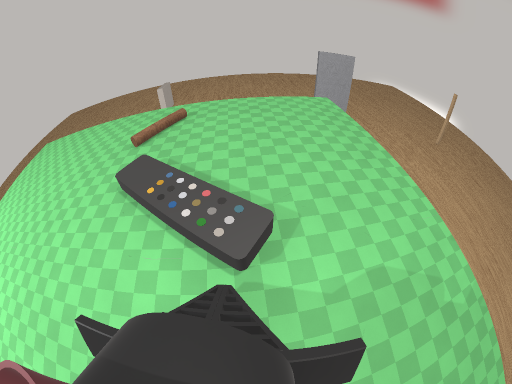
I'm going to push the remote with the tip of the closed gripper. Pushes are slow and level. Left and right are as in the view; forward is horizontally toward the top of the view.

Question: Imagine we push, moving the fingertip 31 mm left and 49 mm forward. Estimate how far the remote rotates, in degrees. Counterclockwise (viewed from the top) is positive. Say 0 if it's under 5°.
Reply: 7
